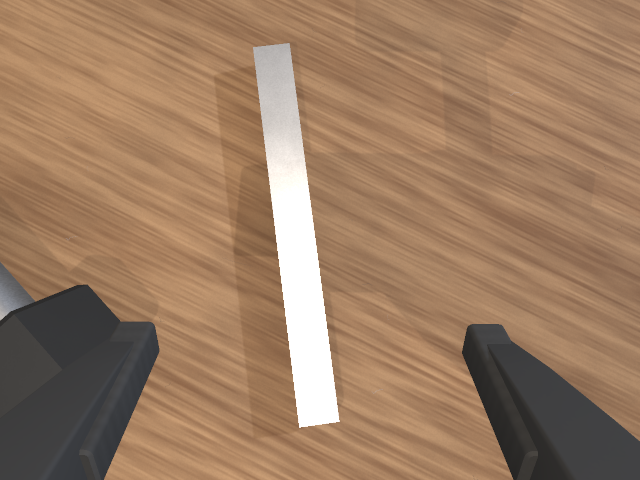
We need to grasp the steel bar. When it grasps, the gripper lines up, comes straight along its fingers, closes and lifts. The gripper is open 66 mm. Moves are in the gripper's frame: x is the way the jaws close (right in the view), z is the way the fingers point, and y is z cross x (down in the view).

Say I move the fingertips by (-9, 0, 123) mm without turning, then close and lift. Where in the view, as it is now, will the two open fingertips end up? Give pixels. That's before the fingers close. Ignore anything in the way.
(221, 157) and (367, 159)

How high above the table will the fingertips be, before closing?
33 mm

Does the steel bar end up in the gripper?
No.

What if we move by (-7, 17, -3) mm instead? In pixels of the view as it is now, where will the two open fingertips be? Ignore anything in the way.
(133, 404) and (423, 405)

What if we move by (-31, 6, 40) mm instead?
(95, 265) and (317, 267)
